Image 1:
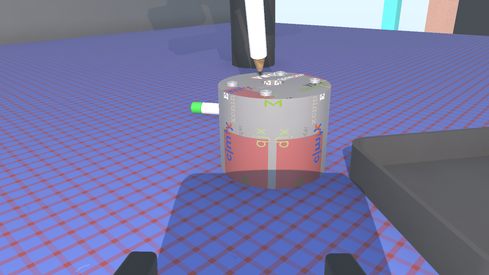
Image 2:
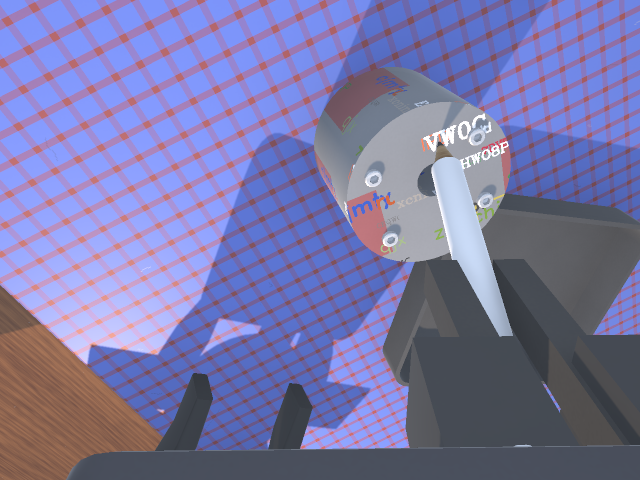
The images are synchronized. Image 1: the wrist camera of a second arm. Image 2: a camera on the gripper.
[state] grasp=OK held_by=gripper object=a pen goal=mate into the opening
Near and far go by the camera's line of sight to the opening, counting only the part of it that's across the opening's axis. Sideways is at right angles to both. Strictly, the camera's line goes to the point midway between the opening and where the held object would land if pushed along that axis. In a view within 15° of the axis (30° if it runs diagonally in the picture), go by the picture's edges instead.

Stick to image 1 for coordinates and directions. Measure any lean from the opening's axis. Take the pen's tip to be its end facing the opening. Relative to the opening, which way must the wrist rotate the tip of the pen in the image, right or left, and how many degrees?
Left, 4 degrees
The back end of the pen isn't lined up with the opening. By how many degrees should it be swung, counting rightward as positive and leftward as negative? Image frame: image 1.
+4°
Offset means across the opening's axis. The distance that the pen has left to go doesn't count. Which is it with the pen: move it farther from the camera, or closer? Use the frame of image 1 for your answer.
Move it closer to the camera, 12.2 mm.
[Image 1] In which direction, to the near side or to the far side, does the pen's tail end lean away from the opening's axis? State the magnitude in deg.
near side, 21°
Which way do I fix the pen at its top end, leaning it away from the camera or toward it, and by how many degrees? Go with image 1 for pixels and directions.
Away from the camera, 21°
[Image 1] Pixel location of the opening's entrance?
[272, 82]
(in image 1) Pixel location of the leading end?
[260, 75]
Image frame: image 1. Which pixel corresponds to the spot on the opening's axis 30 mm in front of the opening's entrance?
[273, 25]
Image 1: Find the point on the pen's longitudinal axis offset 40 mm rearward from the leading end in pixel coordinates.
[254, 8]
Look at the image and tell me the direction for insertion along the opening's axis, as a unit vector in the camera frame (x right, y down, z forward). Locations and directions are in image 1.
[0.01, 0.93, 0.37]
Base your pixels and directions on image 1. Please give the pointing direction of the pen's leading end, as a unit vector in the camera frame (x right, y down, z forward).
[0.10, 0.74, 0.67]
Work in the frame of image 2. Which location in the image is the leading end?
[439, 142]
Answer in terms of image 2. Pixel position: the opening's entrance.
[434, 179]
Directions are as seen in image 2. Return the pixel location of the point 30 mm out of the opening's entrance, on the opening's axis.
[477, 221]
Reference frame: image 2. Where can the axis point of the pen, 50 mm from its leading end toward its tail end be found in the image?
[470, 260]
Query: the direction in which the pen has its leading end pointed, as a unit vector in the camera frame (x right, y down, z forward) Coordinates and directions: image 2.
[-0.01, -0.74, 0.67]
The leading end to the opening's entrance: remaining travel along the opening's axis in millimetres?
1.3 mm
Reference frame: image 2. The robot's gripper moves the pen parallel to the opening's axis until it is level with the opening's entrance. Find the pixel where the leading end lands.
[437, 141]
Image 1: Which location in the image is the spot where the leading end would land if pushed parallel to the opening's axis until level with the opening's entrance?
[260, 77]
